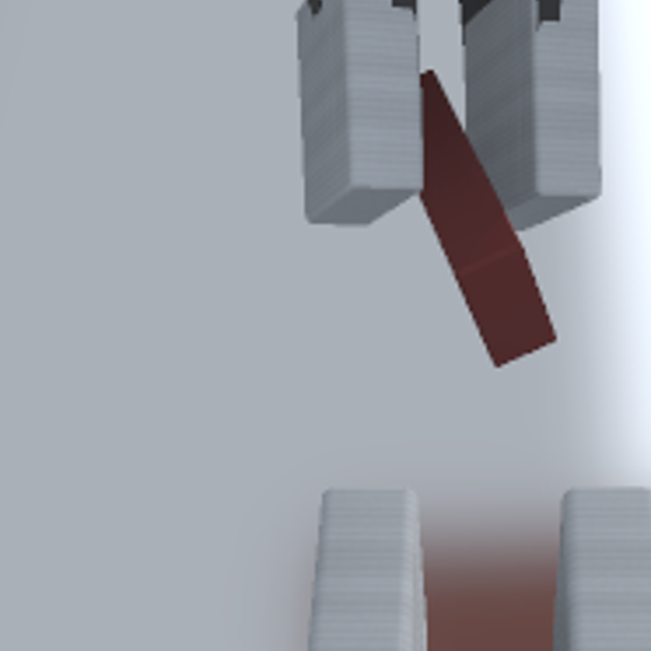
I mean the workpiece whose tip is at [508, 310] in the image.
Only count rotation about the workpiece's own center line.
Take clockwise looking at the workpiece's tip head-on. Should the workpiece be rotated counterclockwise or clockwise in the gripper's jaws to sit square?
Clockwise
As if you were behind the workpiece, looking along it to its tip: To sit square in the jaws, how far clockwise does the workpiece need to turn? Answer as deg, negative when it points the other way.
-31
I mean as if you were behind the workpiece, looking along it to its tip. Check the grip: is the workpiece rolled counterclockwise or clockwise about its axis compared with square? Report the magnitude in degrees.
Clockwise, 31 degrees
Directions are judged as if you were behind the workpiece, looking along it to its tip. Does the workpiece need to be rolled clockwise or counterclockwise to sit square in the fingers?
Counterclockwise
